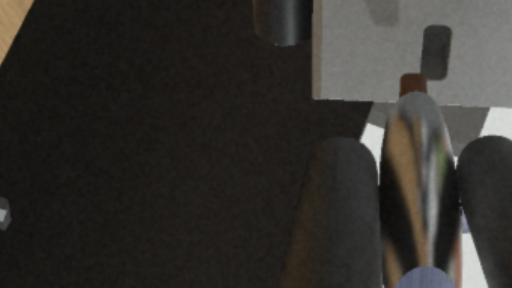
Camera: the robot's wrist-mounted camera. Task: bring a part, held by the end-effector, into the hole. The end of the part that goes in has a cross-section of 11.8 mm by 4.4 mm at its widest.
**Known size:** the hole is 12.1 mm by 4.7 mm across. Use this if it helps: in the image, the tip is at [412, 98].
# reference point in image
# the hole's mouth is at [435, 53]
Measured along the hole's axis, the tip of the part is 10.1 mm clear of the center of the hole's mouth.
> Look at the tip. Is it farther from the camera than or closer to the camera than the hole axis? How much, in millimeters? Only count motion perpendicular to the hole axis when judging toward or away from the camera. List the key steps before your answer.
Tip at [412, 98], hole at [435, 53]
Gap along the axis ≈ 10.1 mm
Pushed straight in, it lands at [412, 59]
Its miss has a component of 5.0 px farther from the camera
Scale that way ≈ 4.49 px/mm
Offset = 5.0 / 4.49 = 1.1 mm
Final answer: farther, 1.1 mm
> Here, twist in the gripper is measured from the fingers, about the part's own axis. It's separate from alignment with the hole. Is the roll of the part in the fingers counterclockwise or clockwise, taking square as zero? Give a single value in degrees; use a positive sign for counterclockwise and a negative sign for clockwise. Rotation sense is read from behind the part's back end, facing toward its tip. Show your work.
Across its tip, its midline runs from [399, 98] to [425, 98]
Square in the fingers, that would run from [399, 98] to [425, 98]
So it's rolled about 0°
Final answer: 0
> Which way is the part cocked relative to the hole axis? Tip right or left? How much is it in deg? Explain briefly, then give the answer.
Tip at [412, 98]
30 mm back along its center line: [420, 239]
If it were straight, that would be at [412, 237]
The difference has a component of 7.7 px right
At about 6.93 px/mm, that's 7.7 / 6.93 = 1.1 mm
Its back end leans asin(1.1 / 30) = 2° that way, so its tip points left
Final answer: left, 2°
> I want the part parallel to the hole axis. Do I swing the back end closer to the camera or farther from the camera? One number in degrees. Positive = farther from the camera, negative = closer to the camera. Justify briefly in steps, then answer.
Tip at [412, 98]
30 mm back along its center line: [420, 239]
If it were straight, that would be at [412, 237]
The difference has a component of 1.9 px farther from the camera
At about 4.51 px/mm, that's 1.9 / 4.51 = 0.4 mm
Its back end leans asin(0.4 / 30) = 1° that way, so its tip points closer to the camera
Final answer: -1
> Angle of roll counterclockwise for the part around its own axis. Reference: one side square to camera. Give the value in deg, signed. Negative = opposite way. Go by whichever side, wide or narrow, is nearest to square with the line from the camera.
-3
